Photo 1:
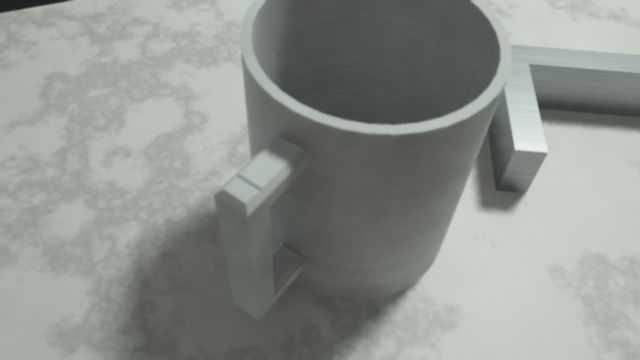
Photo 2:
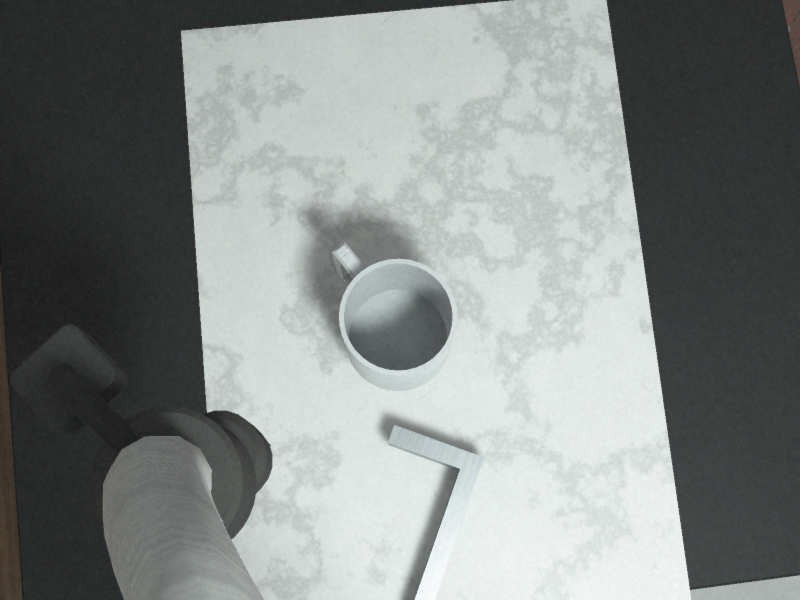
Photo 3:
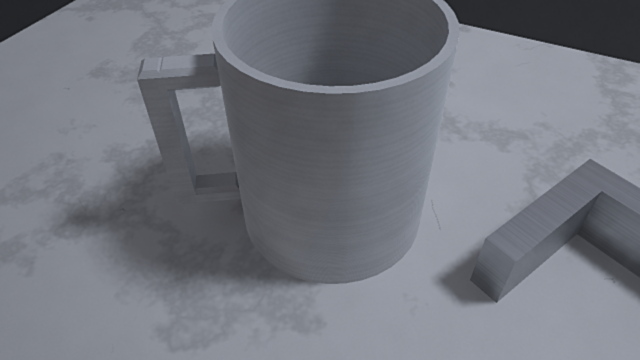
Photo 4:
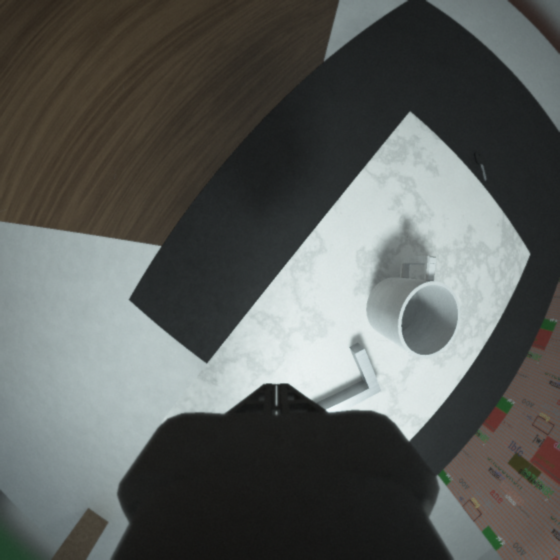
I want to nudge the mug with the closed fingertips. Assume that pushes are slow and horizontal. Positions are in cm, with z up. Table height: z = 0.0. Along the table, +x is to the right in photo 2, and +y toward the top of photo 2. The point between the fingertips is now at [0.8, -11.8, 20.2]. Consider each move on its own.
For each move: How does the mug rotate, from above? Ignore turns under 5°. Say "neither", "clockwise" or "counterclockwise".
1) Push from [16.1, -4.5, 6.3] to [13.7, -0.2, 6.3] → counterclockwise
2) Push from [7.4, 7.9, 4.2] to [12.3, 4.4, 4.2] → clockwise
